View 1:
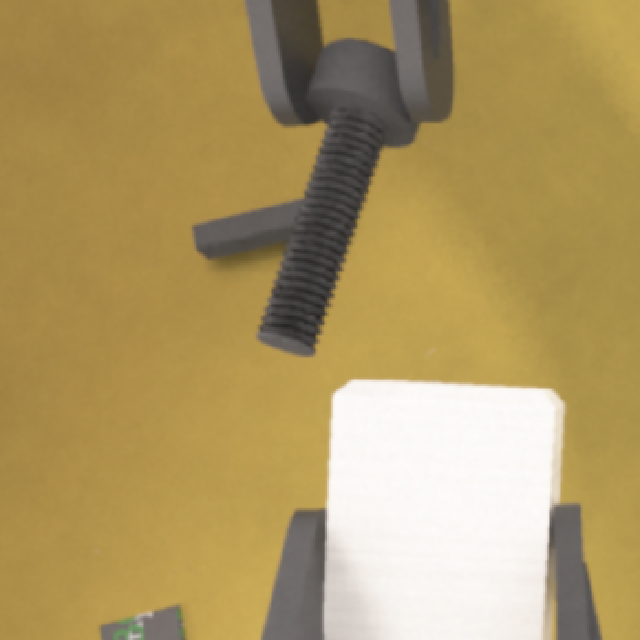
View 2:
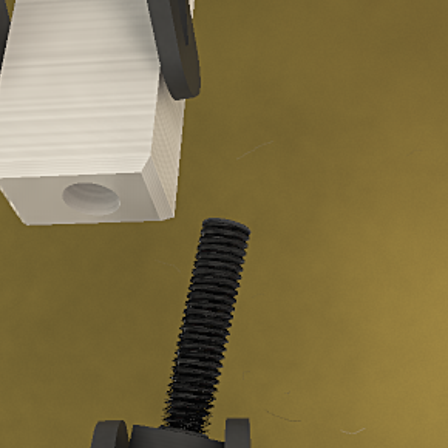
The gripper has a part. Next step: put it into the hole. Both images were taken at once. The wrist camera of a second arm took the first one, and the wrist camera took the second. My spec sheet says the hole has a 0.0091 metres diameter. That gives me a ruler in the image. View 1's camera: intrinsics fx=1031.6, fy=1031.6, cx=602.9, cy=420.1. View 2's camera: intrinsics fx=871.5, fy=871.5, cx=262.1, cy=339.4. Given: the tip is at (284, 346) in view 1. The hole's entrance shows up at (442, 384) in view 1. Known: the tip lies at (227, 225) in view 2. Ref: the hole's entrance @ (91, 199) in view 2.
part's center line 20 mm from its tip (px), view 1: (331, 206)
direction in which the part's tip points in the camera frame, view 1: [-0.25, 0.95, -0.20]
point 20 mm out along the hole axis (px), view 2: (75, 313)
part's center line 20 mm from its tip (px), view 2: (200, 350)
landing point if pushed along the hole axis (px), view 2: (228, 206)
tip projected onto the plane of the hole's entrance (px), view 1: (283, 375)
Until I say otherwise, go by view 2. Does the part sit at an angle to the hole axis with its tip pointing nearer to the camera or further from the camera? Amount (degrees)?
17° nearer
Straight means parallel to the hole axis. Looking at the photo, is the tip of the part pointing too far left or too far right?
It's pointing too far right.
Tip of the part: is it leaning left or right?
Right.
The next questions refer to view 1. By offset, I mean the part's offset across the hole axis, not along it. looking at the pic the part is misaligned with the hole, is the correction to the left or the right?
to the right
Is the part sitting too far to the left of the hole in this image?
Yes
